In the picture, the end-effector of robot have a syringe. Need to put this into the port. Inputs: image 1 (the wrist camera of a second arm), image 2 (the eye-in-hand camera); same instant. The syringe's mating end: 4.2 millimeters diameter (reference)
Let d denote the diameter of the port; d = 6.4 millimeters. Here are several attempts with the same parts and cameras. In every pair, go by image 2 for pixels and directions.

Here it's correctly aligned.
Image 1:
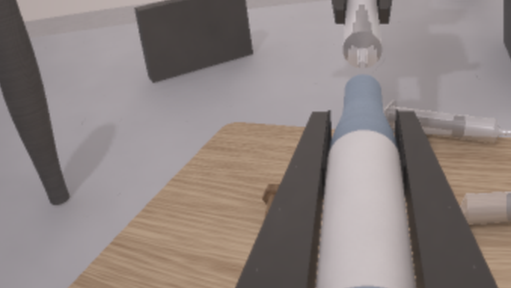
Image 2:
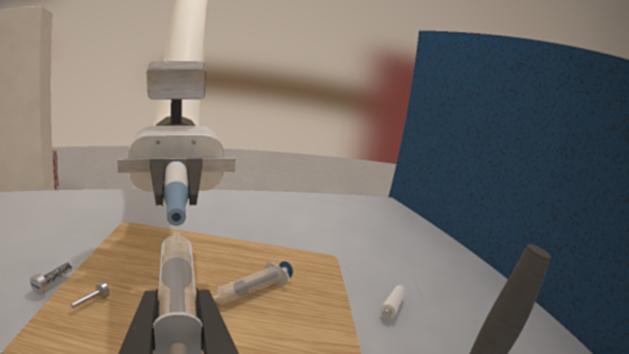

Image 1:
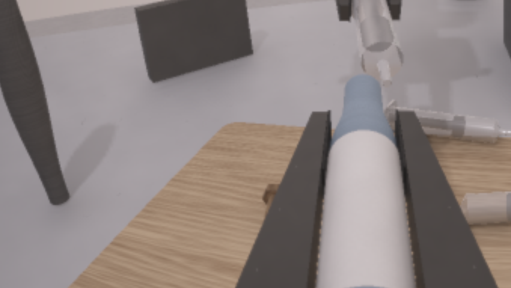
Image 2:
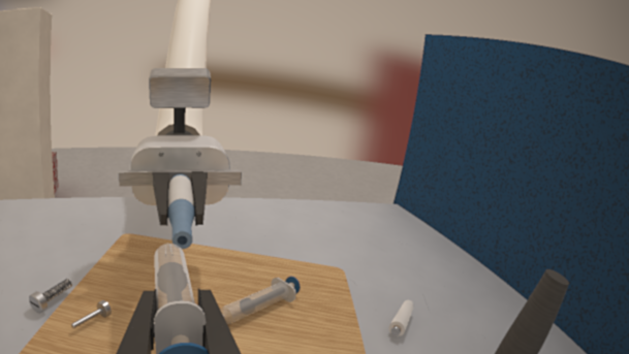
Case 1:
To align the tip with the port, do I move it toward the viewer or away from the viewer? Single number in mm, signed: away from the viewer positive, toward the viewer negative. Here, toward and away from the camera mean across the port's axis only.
-0.2
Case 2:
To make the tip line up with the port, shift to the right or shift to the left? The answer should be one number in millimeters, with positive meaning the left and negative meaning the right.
-8.7
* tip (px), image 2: (167, 245)
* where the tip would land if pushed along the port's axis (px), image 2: (168, 240)
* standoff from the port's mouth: 6.6 mm
